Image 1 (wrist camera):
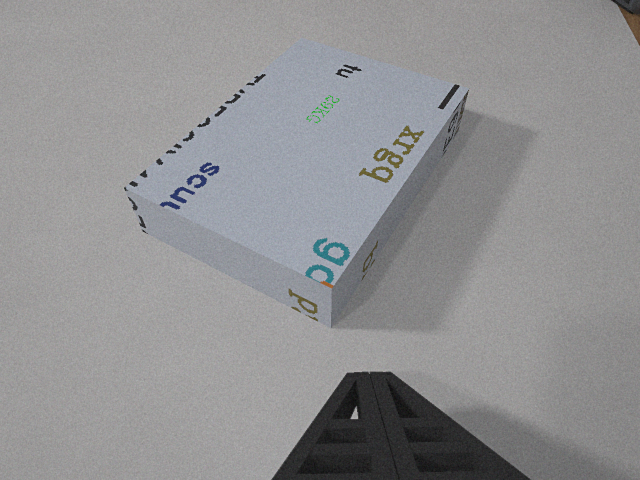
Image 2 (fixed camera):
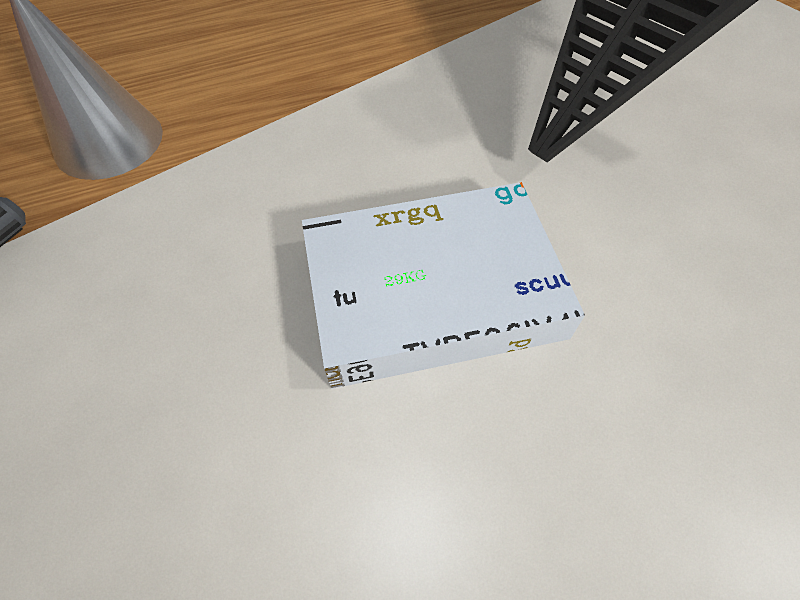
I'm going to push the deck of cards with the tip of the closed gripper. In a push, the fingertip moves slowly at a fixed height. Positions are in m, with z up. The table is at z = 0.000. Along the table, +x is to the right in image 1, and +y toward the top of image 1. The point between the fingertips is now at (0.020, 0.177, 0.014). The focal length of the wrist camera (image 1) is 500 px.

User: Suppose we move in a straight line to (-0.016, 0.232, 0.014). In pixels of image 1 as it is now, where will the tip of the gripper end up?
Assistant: (225, 193)

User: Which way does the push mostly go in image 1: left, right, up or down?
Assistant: up

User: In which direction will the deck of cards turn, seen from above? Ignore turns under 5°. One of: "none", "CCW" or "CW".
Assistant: CW

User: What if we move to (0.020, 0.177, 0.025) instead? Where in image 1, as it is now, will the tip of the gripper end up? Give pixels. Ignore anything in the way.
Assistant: (373, 359)
